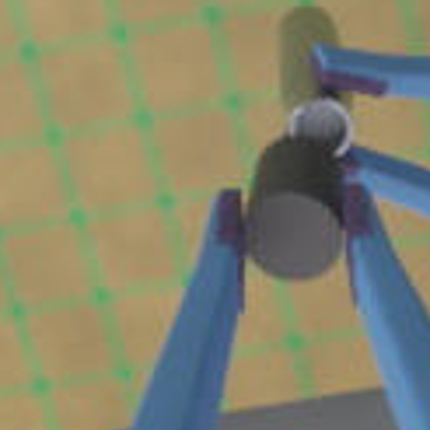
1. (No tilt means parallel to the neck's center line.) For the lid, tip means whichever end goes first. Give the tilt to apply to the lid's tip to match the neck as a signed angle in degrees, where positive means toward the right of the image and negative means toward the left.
-7.5°

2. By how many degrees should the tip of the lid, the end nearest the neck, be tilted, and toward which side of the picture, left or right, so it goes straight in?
7.5° to the left

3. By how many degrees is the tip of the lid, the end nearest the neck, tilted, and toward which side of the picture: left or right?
7.5° to the right

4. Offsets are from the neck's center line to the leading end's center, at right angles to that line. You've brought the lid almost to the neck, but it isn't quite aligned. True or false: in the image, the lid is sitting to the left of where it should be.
True

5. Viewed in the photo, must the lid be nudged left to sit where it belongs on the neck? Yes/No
No

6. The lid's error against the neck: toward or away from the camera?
Toward

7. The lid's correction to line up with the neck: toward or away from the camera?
Away

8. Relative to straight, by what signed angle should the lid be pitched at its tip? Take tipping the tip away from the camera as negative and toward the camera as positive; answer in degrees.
-4.7°

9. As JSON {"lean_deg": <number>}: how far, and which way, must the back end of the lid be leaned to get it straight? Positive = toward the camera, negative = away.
{"lean_deg": 4.7}

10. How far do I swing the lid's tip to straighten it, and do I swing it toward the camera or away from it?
4.7°, away from the camera
